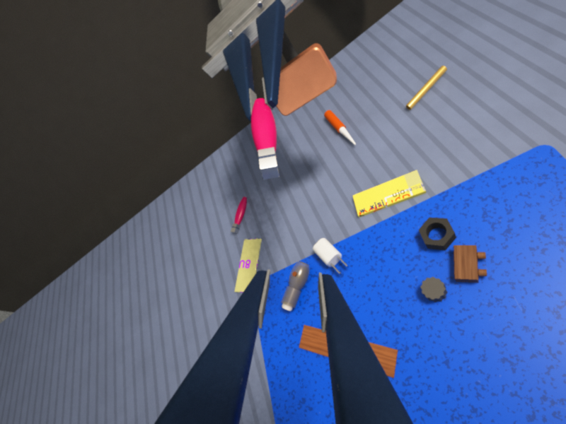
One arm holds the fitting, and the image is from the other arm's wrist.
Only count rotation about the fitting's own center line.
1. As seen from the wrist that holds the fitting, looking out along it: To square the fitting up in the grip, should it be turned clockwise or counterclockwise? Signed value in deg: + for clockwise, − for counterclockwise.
31

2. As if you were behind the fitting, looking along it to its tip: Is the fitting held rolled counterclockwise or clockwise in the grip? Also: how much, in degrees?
counterclockwise, 31°
